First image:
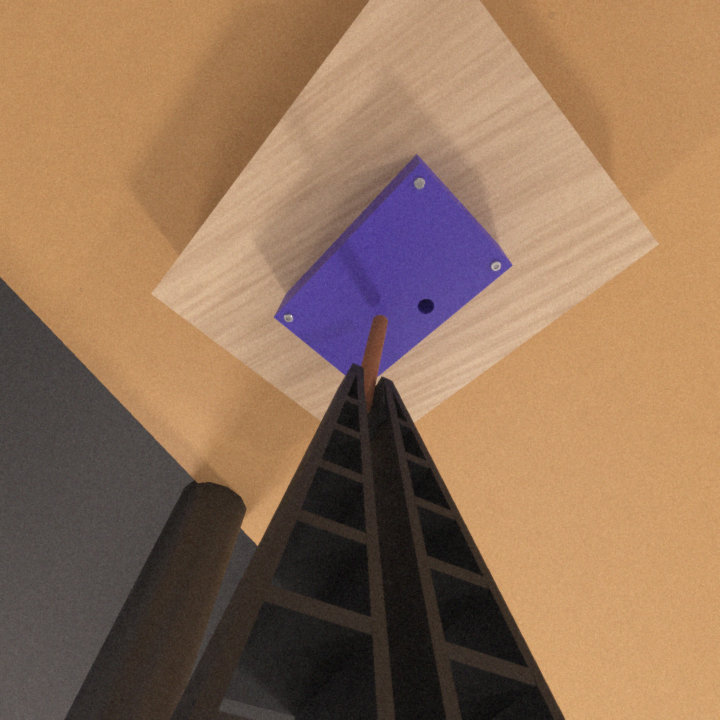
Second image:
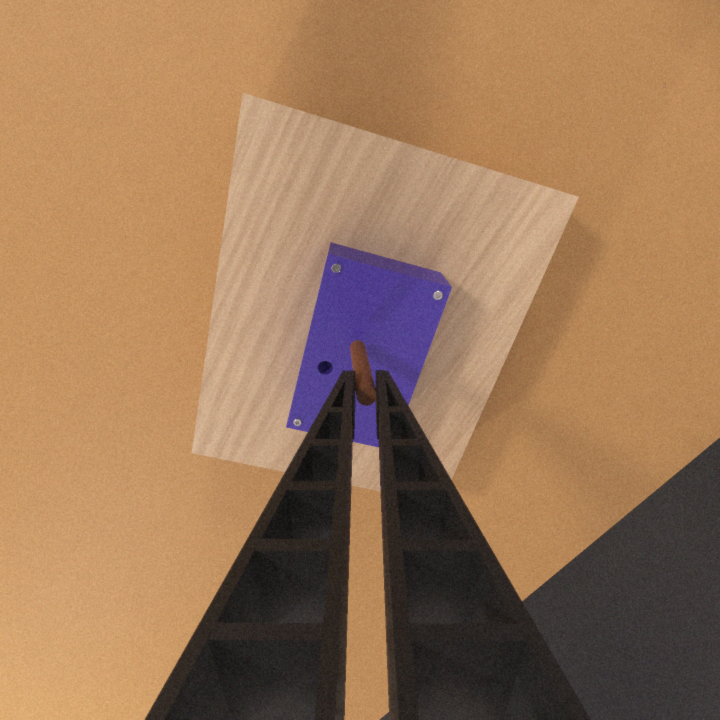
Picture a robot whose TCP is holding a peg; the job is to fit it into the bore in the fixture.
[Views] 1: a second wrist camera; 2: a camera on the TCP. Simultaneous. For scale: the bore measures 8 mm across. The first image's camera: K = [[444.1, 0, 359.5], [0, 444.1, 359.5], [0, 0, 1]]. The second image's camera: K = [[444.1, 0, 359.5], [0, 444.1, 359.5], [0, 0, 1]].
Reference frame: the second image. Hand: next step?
Swing the peg's tail end 6.5° farther from the camera, pivoting on its tip. Move the peg 16 mm left and 16 mm farther from the camera. Then push it straight in.
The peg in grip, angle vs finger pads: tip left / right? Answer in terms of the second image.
Left
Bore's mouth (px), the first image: (425, 306)
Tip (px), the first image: (380, 321)
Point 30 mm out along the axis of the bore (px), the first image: (430, 335)
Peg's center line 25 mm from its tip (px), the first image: (373, 351)
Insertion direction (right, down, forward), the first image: [0.06, -0.52, 0.85]
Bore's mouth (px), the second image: (325, 367)
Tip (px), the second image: (357, 347)
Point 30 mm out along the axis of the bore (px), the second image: (321, 396)
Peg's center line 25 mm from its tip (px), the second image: (360, 363)
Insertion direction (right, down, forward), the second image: [-0.02, -0.42, 0.91]
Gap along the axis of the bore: 8 mm
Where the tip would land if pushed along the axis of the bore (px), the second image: (357, 341)
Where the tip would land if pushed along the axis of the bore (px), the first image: (380, 314)
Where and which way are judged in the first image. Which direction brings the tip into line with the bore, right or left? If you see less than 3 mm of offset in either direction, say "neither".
Right
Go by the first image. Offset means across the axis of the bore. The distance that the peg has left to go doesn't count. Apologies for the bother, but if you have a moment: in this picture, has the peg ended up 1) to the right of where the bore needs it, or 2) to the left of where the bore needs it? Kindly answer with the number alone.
2
